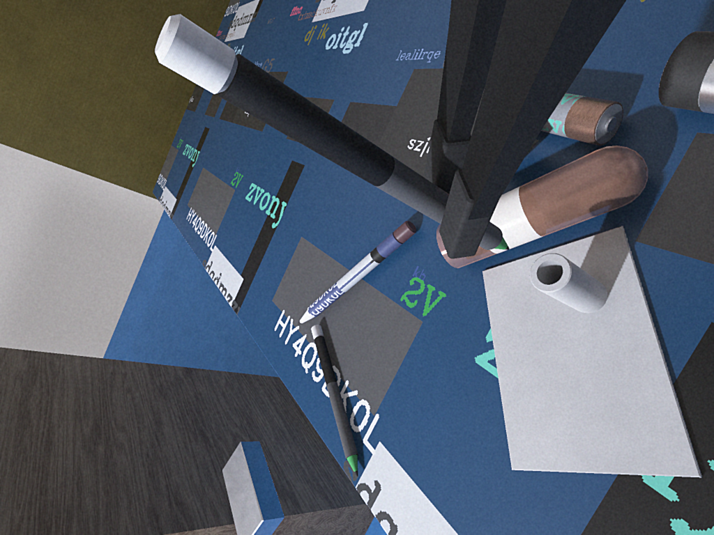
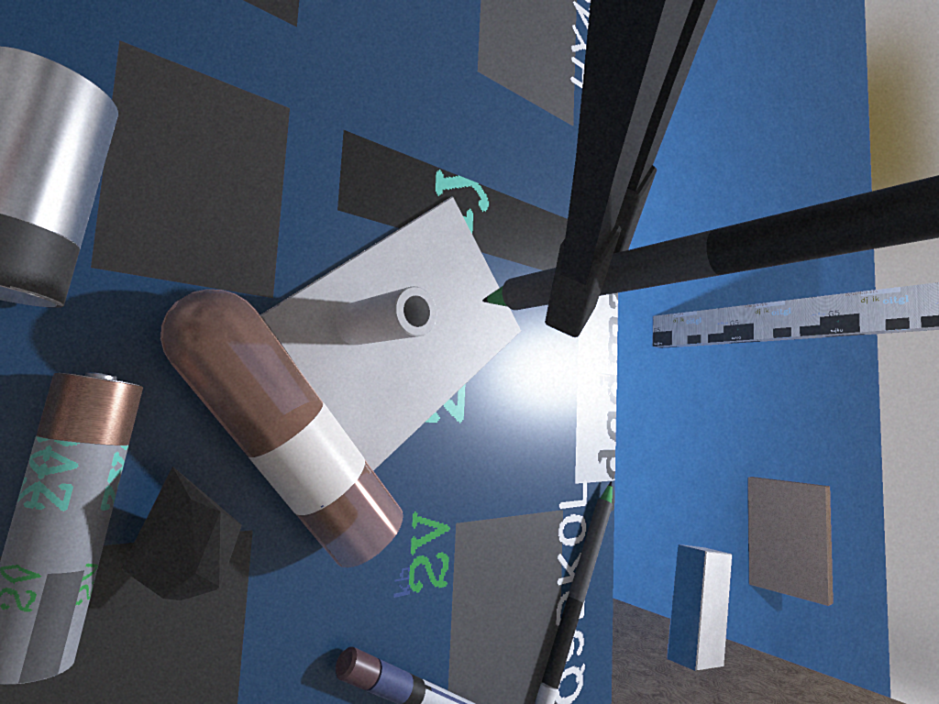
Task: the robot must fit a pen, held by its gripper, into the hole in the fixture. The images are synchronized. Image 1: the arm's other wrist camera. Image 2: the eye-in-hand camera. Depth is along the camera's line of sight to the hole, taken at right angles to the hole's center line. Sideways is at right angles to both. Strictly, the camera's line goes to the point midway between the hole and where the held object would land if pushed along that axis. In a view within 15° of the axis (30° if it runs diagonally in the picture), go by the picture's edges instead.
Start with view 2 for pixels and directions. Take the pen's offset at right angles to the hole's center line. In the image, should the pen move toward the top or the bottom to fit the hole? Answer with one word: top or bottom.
top
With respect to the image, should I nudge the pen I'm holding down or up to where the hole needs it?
up
